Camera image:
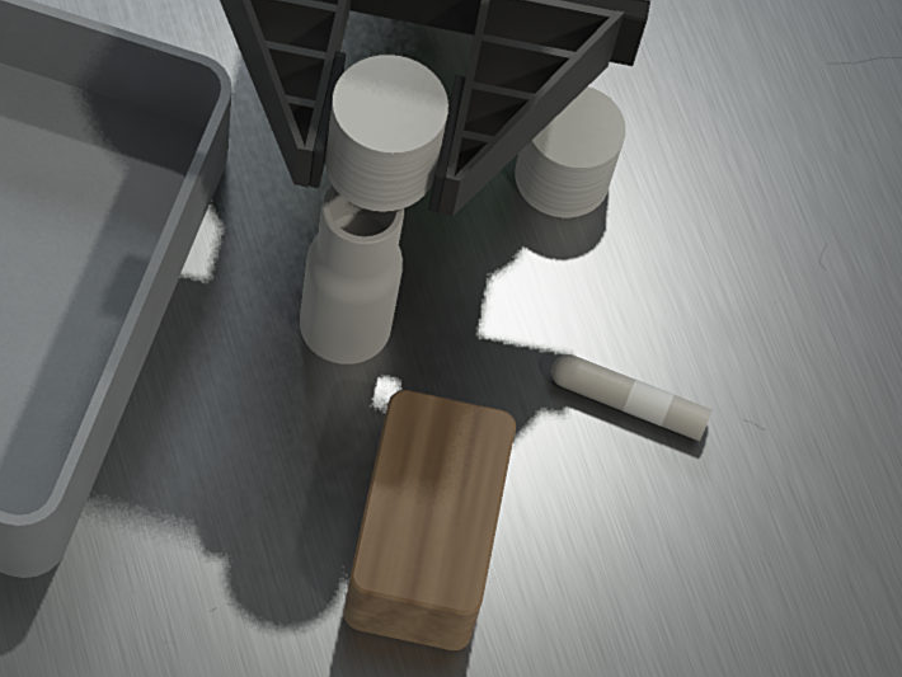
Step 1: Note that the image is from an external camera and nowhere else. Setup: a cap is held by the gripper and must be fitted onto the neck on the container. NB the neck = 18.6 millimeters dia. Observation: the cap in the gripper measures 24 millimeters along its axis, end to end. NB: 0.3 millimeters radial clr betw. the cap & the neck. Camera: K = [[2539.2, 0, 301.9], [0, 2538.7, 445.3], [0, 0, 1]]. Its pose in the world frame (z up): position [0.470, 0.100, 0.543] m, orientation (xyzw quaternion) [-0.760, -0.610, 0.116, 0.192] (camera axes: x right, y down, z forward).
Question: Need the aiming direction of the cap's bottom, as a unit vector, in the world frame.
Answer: [0.00, 0.00, -1.00]
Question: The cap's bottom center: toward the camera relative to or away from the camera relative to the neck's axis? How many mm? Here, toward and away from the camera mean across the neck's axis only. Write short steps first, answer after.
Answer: Bottom at (380, 164), neck at (363, 207)
Gap along the axis ≈ 22.1 mm
Pushed straight on, it lands at (372, 216)
Its miss has a component of 7.6 px toward the camera
Scale that way ≈ 3.83 px/mm
Offset = 7.6 / 3.83 = 2.0 mm
Answer: 2.0 mm toward
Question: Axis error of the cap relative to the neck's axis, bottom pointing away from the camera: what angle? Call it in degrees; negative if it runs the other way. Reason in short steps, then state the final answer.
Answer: If it were straight, the cap would be seen about 32° from end-on
It's seen about 32° from end-on
Its rear end leans 32 - 32 = 0°
Answer: 0
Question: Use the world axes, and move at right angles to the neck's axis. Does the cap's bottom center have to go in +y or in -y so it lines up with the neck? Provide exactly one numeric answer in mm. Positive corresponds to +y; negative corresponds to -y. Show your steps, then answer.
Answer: Move right ≈ -2.3 mm, along [0.37, 0.93, 0.00]
Move away from the camera ≈ 2.0 mm, along [-0.93, 0.37, 0.00]
y: -2.3 × 0.93 + 2.0 × 0.37 = -1.4 mm
Answer: -1.4
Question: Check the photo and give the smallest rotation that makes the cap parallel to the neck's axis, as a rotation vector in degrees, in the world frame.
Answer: [0, 0, 0]
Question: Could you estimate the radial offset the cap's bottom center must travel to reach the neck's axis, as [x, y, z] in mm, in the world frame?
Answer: [-2.7, -1.4, 0.0]
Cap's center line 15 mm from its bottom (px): (386, 126)
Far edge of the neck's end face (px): (368, 172)
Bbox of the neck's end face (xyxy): [322, 172, 404, 243]
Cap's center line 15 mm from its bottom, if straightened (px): (386, 126)
